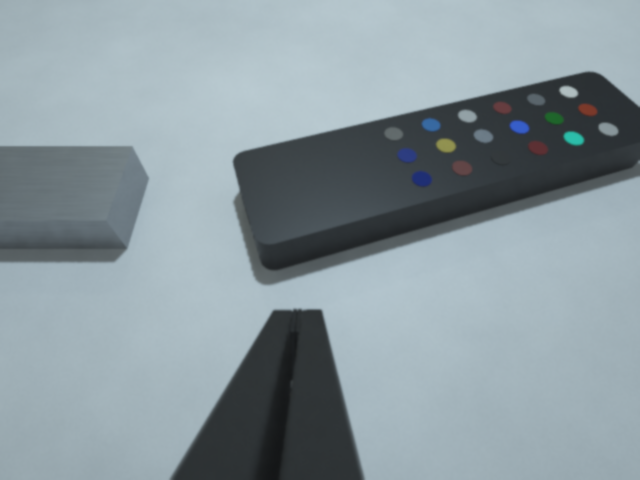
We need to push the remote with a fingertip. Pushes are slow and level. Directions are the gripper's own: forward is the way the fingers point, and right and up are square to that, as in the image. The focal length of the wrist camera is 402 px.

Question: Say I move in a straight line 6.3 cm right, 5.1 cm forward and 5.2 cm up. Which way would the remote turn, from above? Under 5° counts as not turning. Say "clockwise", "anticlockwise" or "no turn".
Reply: clockwise

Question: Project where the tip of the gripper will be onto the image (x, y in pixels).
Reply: [455, 156]

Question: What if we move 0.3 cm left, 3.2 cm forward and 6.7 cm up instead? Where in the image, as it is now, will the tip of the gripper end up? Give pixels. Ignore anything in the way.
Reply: [289, 113]

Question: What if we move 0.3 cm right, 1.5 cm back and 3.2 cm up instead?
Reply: [303, 236]

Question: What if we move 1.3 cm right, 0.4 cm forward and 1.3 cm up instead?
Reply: [339, 286]
